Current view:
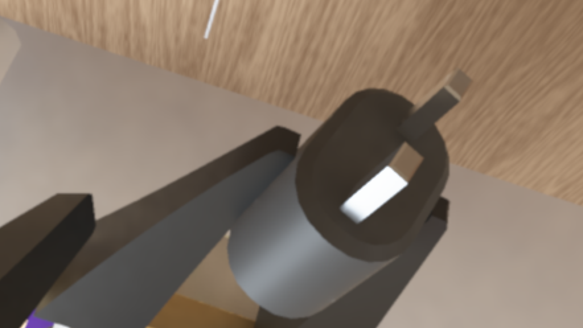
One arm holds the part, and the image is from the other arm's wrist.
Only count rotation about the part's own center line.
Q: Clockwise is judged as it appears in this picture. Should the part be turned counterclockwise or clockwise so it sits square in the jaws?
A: Counterclockwise
